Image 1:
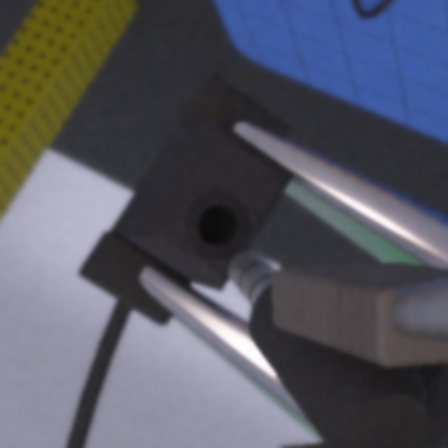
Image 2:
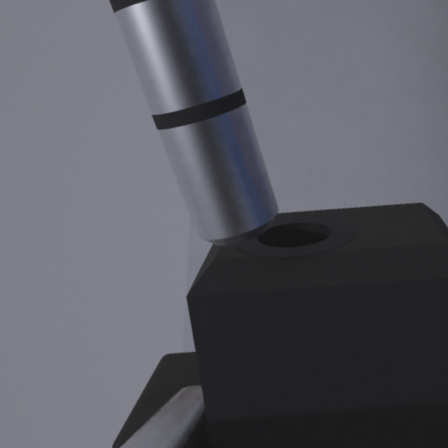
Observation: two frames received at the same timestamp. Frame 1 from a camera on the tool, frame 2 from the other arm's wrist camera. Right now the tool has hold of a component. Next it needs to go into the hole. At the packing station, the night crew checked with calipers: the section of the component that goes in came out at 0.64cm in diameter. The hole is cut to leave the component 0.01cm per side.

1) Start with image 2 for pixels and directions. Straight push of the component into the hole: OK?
No. Swing the component's rear end 11 degrees right, pivoting on its leading end. Move the component 4.2 mm right and 6.5 mm to the far side. Then push it straight in.

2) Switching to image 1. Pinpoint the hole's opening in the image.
[218, 225]

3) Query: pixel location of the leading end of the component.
[246, 268]

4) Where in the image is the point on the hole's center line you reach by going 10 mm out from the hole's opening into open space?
[234, 227]

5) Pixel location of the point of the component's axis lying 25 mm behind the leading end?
[285, 311]

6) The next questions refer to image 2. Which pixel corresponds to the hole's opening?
[294, 234]

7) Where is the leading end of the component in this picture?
[241, 232]

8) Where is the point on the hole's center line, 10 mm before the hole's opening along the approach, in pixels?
[283, 119]

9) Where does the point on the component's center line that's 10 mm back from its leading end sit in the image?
[197, 100]

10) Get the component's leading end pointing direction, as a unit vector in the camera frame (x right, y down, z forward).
[0.25, 0.90, 0.37]

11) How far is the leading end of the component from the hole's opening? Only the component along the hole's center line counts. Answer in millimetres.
2.8 mm

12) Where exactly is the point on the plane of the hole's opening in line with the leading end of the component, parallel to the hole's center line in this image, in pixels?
[245, 267]

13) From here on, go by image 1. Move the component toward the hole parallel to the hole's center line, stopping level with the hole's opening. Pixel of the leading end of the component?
[241, 267]
